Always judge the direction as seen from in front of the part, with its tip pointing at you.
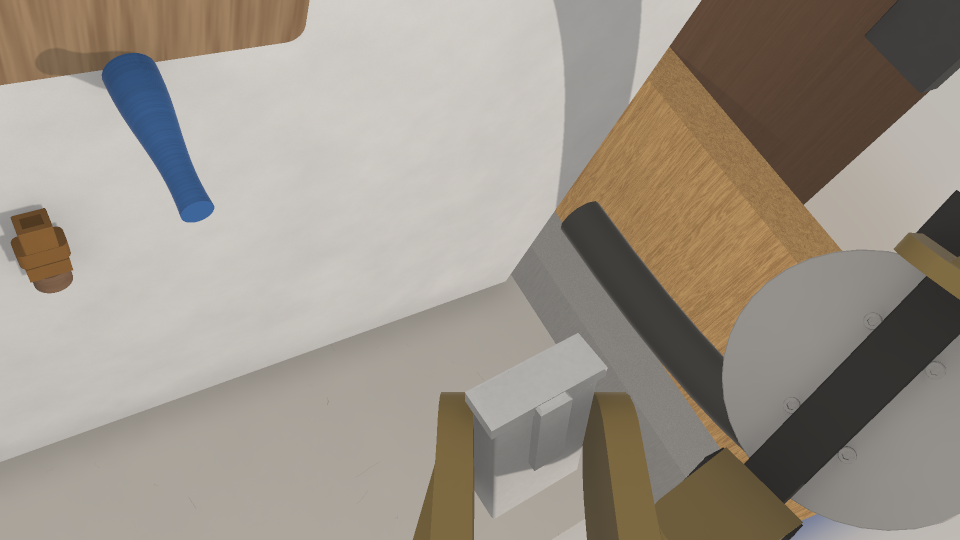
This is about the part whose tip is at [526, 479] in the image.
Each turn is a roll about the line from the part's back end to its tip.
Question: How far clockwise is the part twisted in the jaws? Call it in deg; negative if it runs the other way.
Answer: +31
